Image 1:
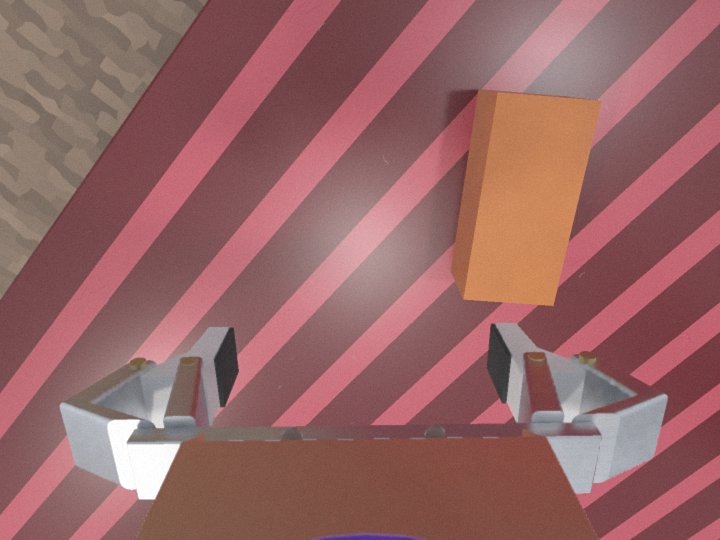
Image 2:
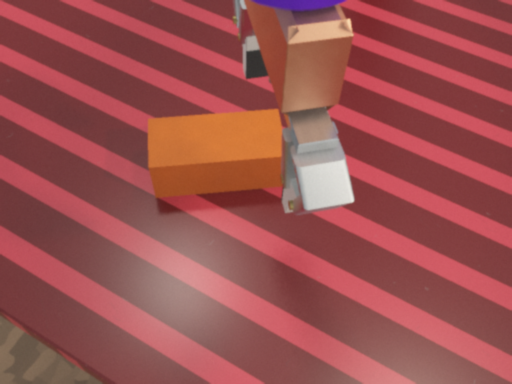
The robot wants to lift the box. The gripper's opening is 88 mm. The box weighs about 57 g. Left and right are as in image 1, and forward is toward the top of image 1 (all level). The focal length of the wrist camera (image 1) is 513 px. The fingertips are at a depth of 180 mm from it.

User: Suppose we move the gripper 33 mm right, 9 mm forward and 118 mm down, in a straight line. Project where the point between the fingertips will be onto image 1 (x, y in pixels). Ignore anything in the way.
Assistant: (419, 225)

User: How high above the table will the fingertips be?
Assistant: 23 mm

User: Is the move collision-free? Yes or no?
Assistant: No
